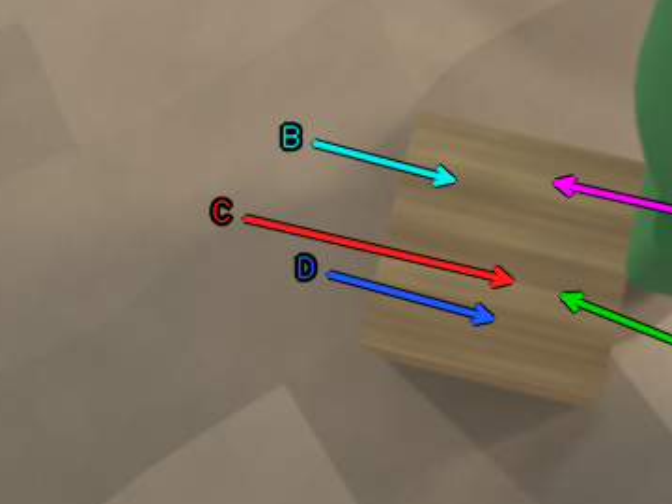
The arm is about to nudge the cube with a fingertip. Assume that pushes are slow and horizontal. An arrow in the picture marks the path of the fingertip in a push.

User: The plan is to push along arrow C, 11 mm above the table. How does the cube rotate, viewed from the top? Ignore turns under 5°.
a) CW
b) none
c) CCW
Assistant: b
